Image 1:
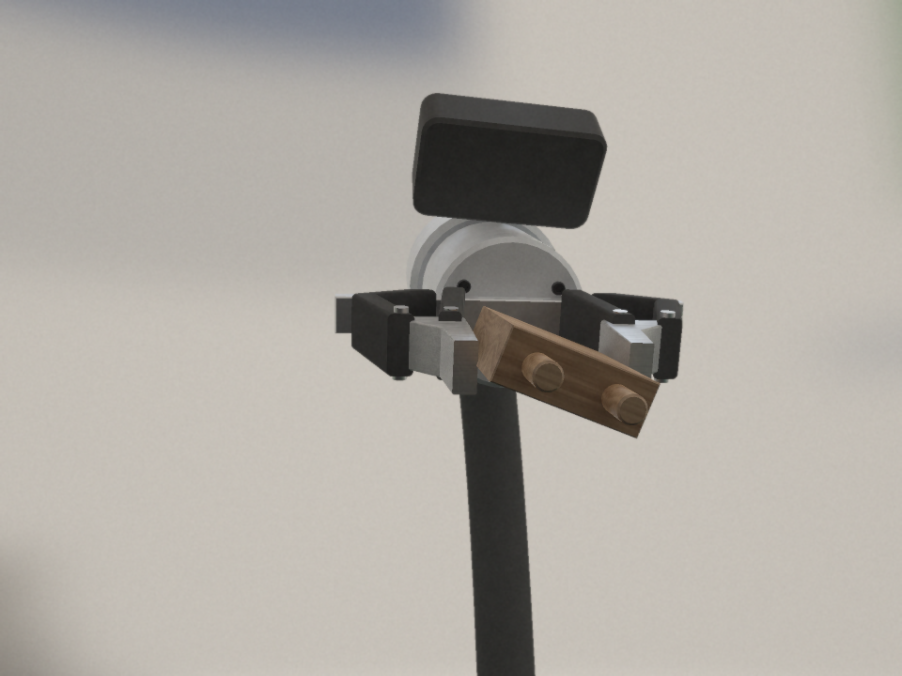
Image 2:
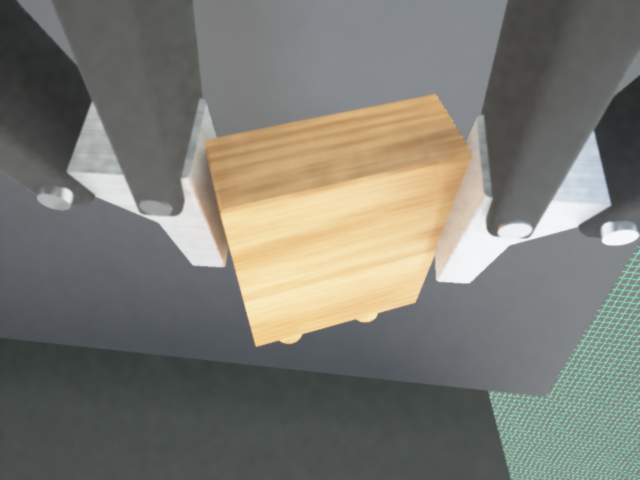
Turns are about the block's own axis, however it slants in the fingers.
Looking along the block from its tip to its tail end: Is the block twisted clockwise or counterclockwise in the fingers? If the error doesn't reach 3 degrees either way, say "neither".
clockwise

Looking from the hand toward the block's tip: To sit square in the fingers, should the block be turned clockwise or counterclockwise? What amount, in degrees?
20.6 degrees clockwise

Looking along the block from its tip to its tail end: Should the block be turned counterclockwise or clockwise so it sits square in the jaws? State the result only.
counterclockwise

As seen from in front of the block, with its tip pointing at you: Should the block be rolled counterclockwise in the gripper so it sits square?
yes
